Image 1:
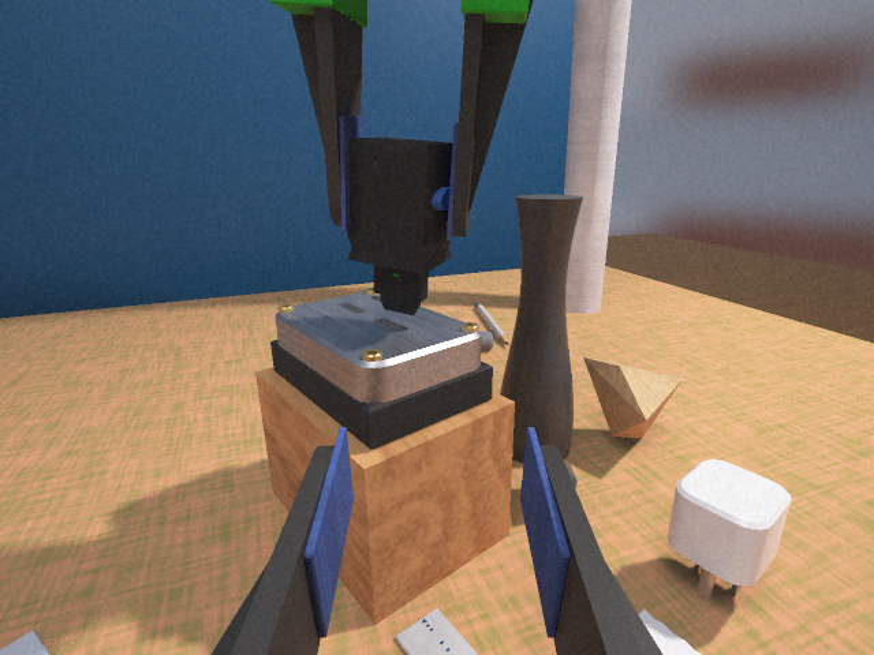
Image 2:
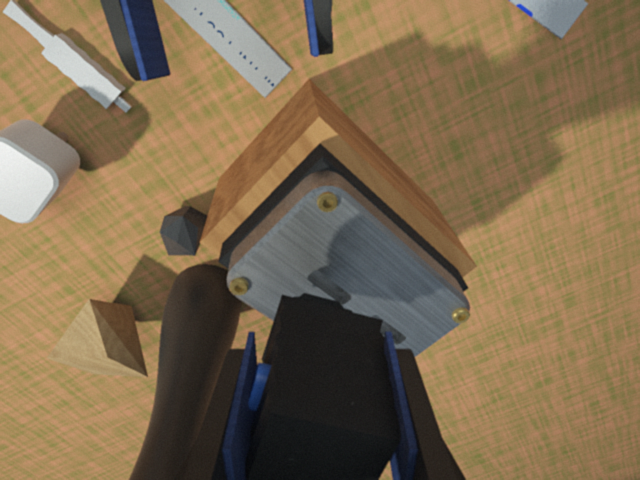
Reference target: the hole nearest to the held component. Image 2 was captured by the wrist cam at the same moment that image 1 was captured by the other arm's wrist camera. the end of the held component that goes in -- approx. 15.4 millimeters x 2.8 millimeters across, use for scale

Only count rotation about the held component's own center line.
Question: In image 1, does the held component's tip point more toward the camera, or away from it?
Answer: away

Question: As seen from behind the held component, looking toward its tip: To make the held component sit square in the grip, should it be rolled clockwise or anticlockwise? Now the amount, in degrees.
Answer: 17° anticlockwise

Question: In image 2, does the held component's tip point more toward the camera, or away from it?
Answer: away

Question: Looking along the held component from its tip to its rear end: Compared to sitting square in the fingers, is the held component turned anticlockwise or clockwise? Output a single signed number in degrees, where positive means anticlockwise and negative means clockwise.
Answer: +17

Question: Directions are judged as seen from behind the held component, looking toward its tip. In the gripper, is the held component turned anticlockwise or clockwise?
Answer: clockwise

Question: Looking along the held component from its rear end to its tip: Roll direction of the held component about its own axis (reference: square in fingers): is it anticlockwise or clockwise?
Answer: clockwise
